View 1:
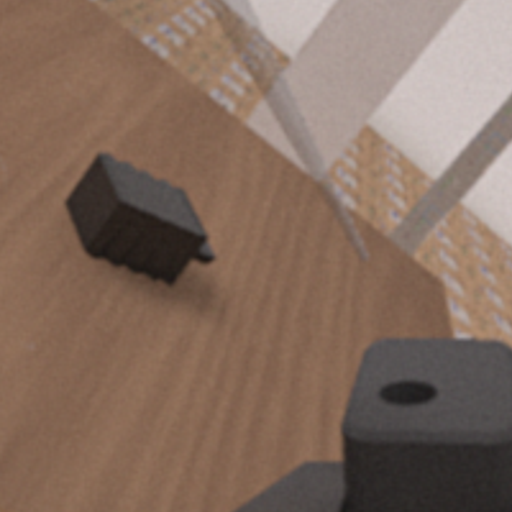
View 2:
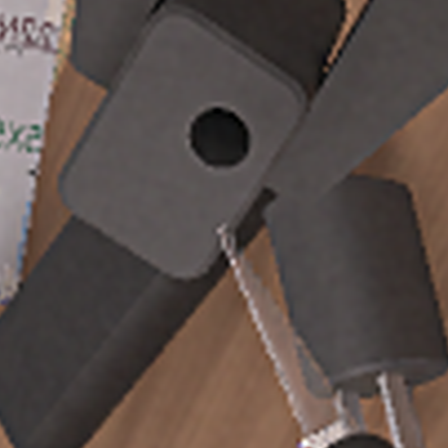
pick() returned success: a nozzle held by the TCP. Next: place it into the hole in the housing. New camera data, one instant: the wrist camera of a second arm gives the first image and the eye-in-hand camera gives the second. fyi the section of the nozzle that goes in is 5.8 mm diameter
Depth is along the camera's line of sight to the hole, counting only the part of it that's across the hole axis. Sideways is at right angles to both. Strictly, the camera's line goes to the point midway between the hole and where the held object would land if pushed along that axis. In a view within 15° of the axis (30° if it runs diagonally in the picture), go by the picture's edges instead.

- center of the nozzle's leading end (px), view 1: [365, 259]
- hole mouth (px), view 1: [408, 392]
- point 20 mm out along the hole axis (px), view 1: [405, 243]
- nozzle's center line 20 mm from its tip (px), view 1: [287, 111]
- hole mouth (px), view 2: [220, 138]
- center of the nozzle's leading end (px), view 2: [221, 229]
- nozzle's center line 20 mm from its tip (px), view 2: [267, 313]
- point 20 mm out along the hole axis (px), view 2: [191, 191]
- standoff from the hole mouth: 17 mm
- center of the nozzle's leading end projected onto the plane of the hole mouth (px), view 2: [243, 182]
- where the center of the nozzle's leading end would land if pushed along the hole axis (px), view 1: [369, 382]
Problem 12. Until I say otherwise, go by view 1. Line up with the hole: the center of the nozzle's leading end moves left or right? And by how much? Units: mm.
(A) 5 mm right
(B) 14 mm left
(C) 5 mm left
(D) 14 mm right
A
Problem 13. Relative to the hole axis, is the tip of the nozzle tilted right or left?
right
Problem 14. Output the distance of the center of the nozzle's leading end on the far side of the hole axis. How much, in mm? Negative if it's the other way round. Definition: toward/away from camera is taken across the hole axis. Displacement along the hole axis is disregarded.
+4
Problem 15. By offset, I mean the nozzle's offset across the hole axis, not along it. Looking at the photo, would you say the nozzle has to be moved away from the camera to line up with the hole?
No
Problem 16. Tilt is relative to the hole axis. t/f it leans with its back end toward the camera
true
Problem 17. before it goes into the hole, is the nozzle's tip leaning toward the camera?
no
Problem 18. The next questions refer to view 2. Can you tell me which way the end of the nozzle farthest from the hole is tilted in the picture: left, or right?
Right
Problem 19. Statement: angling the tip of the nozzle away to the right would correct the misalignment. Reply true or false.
true
